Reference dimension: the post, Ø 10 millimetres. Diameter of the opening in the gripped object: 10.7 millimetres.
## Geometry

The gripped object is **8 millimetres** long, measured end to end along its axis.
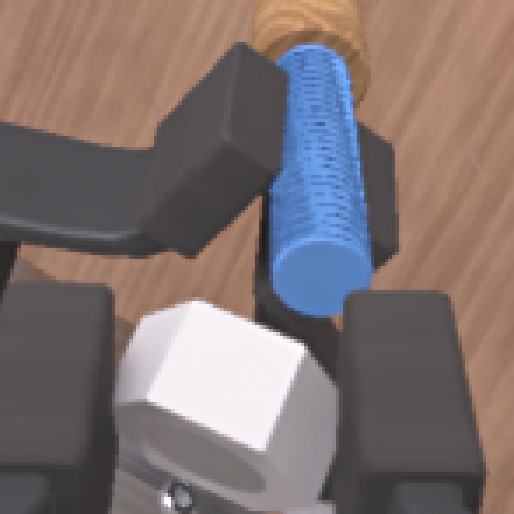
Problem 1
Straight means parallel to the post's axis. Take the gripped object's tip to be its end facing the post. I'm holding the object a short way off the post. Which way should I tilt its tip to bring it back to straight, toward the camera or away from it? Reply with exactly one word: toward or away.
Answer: away
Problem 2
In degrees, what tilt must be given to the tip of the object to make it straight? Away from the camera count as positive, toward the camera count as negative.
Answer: +25°
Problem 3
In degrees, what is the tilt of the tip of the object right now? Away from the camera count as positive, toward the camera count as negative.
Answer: -25°
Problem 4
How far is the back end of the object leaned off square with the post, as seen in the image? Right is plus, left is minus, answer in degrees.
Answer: -23°
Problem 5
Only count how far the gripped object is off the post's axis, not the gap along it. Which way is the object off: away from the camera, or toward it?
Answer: toward
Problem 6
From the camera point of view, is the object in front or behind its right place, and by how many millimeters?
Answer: In front, 5.6 mm
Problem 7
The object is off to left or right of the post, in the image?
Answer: Left
